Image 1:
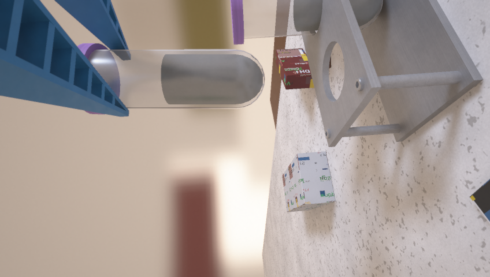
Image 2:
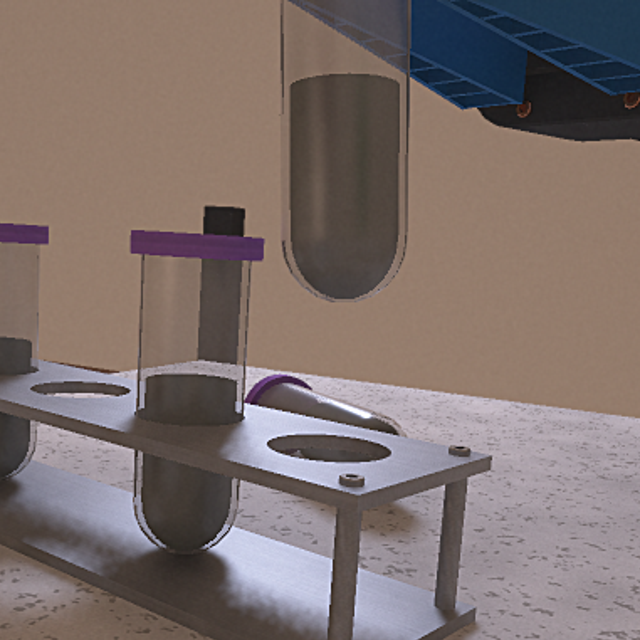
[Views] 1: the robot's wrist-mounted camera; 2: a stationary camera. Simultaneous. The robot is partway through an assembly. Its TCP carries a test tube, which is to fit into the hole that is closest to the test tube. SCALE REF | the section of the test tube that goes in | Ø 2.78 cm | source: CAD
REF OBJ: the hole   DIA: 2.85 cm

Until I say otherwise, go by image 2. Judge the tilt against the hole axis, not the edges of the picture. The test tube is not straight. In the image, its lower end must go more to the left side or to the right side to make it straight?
left
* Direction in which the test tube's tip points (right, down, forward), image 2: [0.01, 0.99, 0.12]
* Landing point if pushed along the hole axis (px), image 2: (333,448)
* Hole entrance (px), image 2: (328,447)
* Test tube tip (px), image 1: (264,79)
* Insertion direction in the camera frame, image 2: [-0.06, 0.98, 0.17]
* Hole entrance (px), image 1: (332,72)
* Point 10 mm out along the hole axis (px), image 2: (332,404)
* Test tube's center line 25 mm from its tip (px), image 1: (212,79)
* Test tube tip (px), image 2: (344,302)
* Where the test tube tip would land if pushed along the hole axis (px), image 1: (332,75)
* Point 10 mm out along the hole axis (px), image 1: (311,73)
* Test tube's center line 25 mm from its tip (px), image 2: (344,186)
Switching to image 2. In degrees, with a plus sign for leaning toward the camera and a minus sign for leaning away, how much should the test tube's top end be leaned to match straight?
+3°
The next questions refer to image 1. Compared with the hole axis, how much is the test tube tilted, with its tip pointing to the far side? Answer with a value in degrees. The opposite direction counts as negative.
-3
